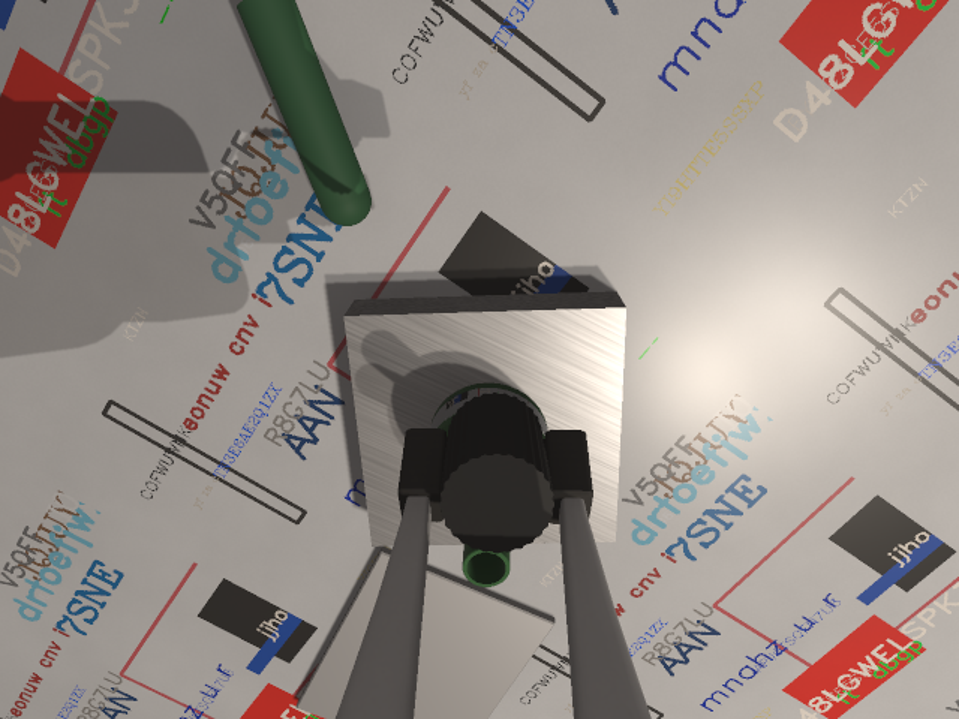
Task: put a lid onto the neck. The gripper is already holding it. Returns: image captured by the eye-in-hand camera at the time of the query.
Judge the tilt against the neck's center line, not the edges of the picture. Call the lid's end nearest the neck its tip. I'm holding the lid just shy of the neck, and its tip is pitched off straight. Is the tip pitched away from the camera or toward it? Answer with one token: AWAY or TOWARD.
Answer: AWAY
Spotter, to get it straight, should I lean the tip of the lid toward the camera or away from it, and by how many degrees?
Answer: Toward the camera, 2°
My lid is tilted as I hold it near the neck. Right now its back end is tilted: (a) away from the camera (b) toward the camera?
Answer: b
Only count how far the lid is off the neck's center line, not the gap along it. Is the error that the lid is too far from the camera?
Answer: No
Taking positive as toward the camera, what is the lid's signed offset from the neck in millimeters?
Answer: +41.9 mm
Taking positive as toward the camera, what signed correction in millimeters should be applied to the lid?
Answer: -41.9 mm
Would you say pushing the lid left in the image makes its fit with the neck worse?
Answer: No
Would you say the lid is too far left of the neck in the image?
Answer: No
